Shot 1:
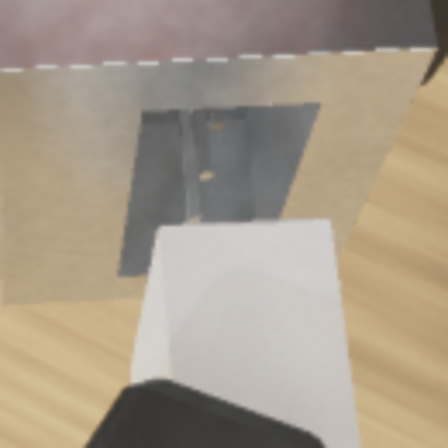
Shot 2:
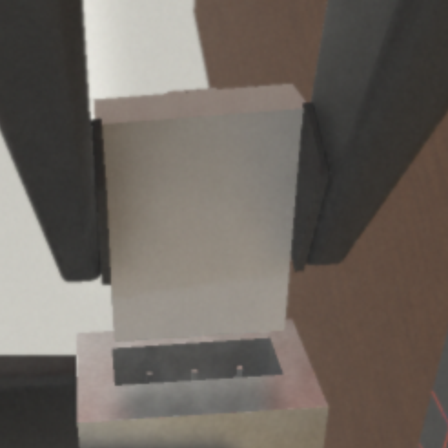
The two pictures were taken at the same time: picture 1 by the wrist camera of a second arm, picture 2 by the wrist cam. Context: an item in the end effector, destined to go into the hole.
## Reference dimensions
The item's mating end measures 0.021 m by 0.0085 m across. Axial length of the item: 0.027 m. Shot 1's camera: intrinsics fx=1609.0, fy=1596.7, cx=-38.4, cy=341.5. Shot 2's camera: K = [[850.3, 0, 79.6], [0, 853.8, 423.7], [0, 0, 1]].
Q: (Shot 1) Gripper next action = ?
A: It's lined up and straight, so guide it straight in.
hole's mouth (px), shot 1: (208, 199)
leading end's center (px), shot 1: (218, 299)
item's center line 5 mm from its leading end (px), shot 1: (227, 383)
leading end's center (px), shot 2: (195, 320)
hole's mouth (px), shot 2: (194, 361)
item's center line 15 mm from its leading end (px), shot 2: (196, 208)
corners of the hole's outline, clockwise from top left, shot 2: (111, 348), (270, 337), (283, 374), (114, 385)
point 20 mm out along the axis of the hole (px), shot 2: (196, 218)
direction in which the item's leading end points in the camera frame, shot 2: [0.07, 0.80, 0.60]
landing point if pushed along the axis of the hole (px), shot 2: (194, 361)
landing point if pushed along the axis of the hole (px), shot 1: (208, 199)

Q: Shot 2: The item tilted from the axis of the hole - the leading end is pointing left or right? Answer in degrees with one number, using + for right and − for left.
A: 0.0
